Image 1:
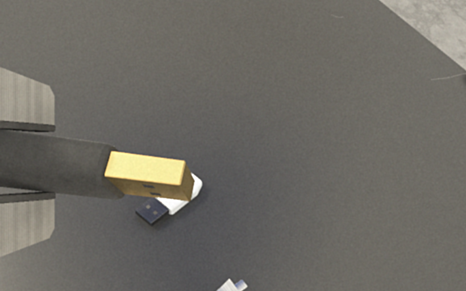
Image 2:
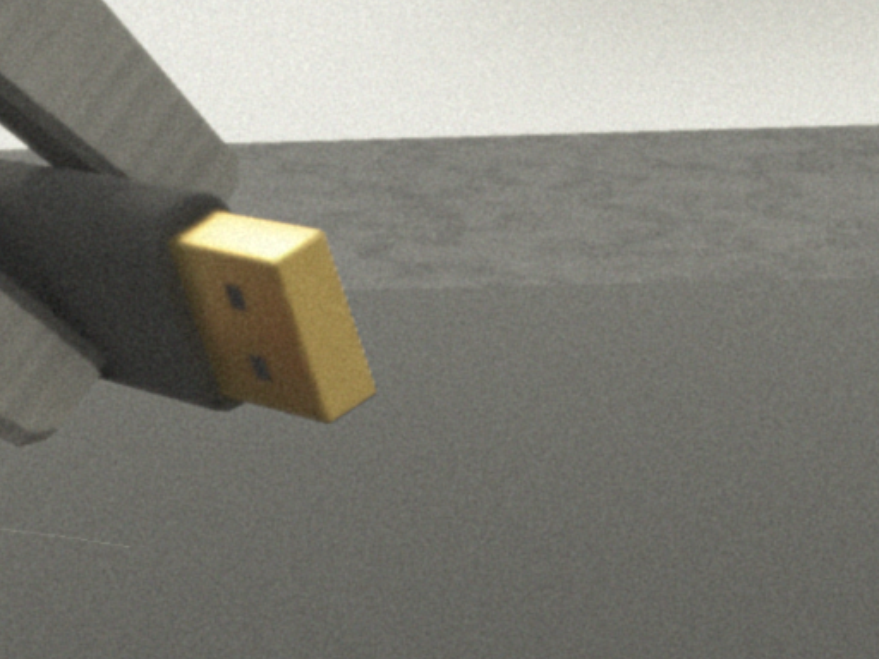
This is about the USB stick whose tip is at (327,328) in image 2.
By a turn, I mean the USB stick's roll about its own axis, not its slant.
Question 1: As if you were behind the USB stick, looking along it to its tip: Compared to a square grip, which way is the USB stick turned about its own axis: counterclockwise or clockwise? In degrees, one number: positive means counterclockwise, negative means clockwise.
18.7
